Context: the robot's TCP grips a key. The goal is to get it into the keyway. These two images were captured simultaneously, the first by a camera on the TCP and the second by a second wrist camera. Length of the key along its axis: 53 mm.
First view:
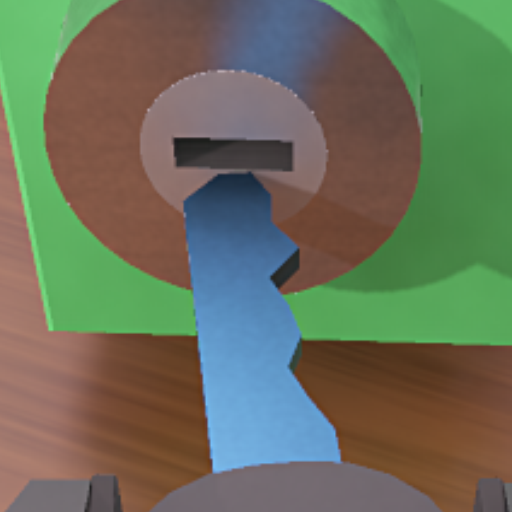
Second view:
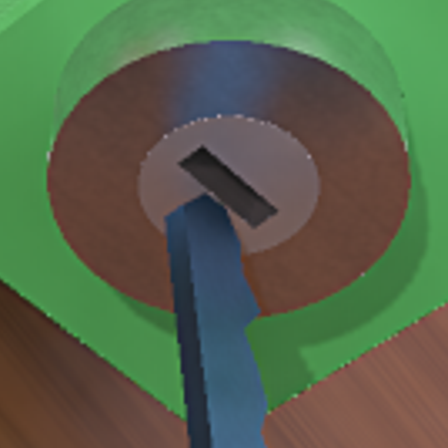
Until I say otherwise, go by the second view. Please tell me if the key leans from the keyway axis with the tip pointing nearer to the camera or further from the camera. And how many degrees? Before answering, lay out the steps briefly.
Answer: If it were straight, the key would be seen about 41° from end-on
It's seen about 48° from end-on
Its back end leans 48 - 41 = 7° further from the camera, so its tip points nearer to the camera
Answer: 7 deg nearer
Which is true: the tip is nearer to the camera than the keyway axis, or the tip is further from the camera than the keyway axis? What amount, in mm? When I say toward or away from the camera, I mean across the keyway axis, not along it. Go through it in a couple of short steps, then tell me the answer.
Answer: The second view: tip at (205, 206), keyway at (228, 187)
The first view: tip at (234, 183), keyway at (233, 154)
Let g be the gap along the axis, d the offset away from the second view's camera, and s the offset to the right in the second view
s ≈ -1.8 mm
In the second view it looks 1.5 mm out along the axis: 0.65 g + 0.76 d + 0.01 s = 1.5
In the first view it looks 0.3 mm across the axis (right is positive): 0.82 d + 0.57 s = 0.3
Solving: g = 0.4 mm, d = 1.6 mm
Answer: 1.6 mm further
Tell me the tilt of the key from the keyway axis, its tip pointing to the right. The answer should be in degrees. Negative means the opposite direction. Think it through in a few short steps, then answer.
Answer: Tip at (205, 206)
20 mm back along its center line: (232, 411)
If it were straight, that would be at (203, 391)
The difference has a component of 29.5 px to the right
At about 13.82 px/mm, that's 29.5 / 13.82 = 2.1 mm
Its back end leans asin(2.1 / 20) = 6° that way, so its tip points to the left
Answer: -6
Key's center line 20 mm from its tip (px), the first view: (261, 363)
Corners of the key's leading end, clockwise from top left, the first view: (218, 173), (250, 171), (251, 193), (219, 195)
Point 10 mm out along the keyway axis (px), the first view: (224, 239)
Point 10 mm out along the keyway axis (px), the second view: (228, 274)
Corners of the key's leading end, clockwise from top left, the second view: (185, 205), (204, 192), (225, 207), (206, 220)
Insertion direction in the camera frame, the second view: [0.01, -0.59, 0.81]
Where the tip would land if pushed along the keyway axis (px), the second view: (205, 203)
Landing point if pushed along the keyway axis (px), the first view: (235, 180)
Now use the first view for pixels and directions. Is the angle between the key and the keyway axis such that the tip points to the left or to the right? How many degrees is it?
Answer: 9 deg left
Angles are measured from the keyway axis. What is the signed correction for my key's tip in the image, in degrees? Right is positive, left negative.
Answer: 9°
